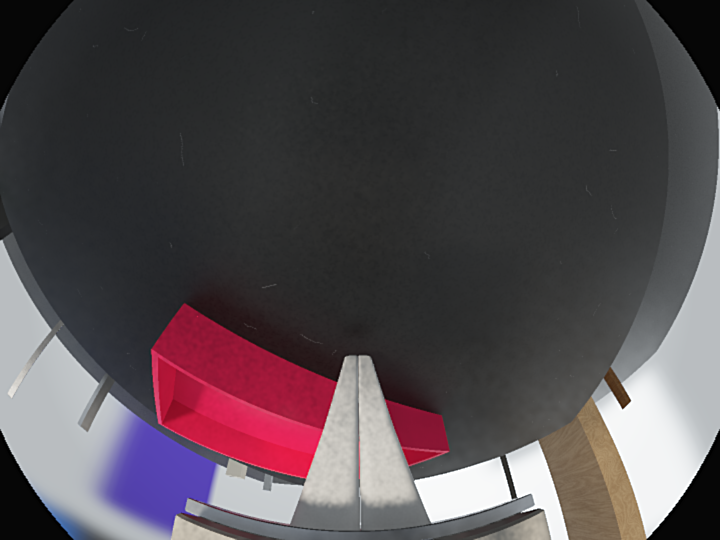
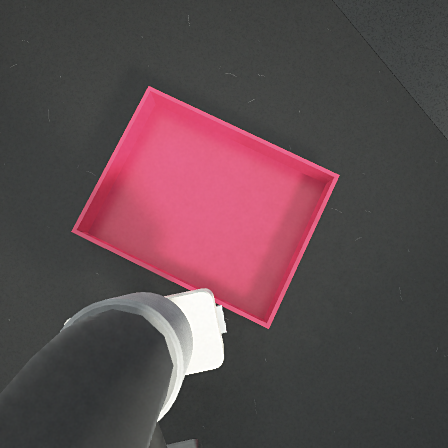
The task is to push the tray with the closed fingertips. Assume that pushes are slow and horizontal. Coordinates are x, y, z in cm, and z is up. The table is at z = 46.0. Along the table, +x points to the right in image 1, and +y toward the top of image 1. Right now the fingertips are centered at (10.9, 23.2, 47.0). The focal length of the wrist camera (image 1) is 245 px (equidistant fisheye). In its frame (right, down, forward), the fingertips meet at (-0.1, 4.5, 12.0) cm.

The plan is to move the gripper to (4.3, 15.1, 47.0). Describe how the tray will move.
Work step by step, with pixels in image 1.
The push goes from (357, 357) to (274, 415).
In image 1, it goes mostly left.
The center of mass is at (285, 429).
The push's line passes above the center of mass.
Pushing left, above the center of mass, turns it counterclockwise.
Answer: It slides, and turns counterclockwise by about 15° (seen from above).

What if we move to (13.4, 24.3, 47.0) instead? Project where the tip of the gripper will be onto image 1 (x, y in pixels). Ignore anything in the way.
(408, 343)

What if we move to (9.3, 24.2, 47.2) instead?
(324, 347)

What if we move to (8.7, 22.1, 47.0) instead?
(317, 369)

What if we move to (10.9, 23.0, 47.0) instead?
(357, 360)

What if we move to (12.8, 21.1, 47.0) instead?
(389, 378)
